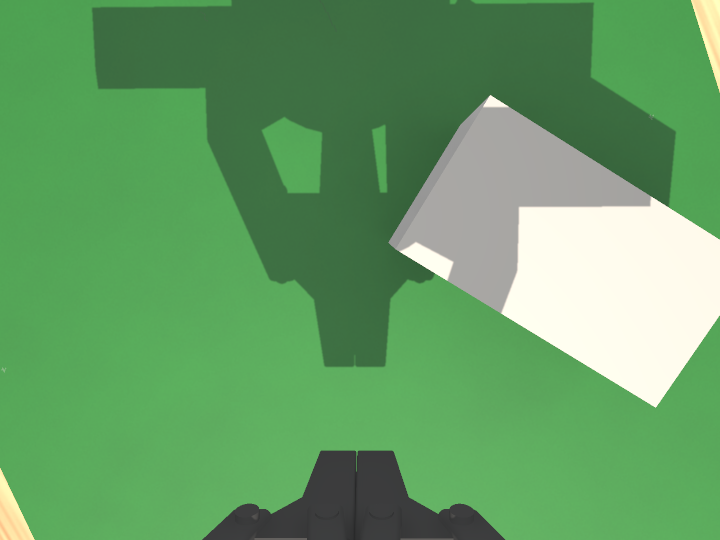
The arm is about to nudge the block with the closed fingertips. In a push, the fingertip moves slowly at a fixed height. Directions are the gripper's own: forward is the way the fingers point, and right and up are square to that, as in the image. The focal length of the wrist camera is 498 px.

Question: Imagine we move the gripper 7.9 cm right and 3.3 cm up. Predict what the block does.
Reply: It slides, and turns counterclockwise by about 30° (seen from above).

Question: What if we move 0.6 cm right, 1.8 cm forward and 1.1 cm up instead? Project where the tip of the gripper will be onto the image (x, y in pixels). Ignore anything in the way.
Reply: [377, 415]

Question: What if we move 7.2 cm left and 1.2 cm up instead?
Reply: [71, 436]

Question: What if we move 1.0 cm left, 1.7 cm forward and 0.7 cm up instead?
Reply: [324, 430]

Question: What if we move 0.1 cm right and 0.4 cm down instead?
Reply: [359, 497]
